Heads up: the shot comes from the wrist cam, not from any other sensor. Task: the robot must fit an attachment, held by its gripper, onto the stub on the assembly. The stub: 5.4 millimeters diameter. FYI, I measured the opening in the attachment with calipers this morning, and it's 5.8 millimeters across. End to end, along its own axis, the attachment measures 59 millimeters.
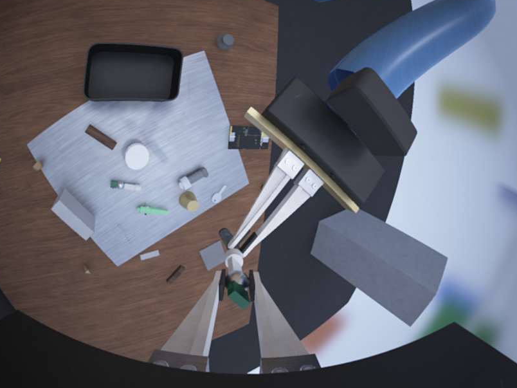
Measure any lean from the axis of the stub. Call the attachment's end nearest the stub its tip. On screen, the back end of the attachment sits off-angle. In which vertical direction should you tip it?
Up
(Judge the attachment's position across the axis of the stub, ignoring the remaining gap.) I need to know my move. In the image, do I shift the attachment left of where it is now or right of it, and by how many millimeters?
Right of it, 6 mm
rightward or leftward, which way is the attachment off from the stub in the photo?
leftward
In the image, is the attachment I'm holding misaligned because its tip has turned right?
Yes
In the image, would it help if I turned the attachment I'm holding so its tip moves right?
No
